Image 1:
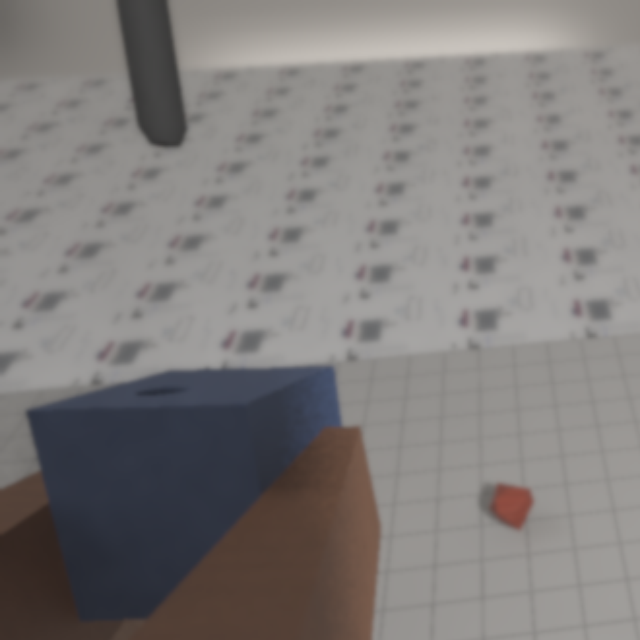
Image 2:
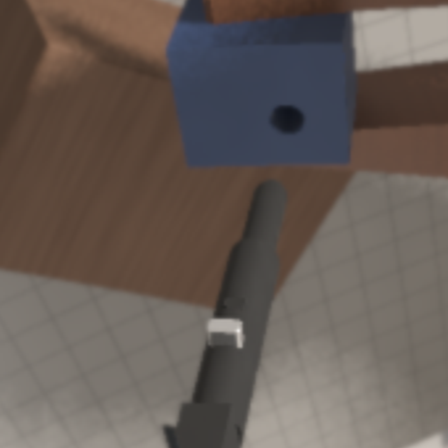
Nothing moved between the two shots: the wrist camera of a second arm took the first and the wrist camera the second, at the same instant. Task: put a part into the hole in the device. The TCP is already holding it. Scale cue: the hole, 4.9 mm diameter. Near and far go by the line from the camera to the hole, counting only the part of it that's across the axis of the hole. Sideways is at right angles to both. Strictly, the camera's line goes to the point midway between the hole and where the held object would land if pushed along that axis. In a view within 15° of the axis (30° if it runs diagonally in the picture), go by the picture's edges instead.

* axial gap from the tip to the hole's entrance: 24.7 mm
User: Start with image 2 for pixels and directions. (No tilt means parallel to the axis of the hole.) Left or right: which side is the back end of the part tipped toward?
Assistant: Left
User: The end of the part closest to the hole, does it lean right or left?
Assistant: It leans right.
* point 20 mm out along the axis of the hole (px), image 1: (124, 197)
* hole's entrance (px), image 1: (163, 390)
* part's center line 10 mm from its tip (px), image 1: (147, 32)
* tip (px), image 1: (165, 145)
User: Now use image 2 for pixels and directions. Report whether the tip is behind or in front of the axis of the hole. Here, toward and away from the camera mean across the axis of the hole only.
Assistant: in front
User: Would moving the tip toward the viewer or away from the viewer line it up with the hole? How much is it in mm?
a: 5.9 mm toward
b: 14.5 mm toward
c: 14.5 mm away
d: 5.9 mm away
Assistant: d
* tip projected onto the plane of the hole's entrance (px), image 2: (291, 86)
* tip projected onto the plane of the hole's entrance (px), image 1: (211, 391)
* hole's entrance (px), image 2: (287, 119)
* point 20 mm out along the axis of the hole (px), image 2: (272, 200)
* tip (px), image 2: (272, 187)
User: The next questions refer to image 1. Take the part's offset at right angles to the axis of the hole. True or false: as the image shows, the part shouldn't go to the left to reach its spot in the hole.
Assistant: False
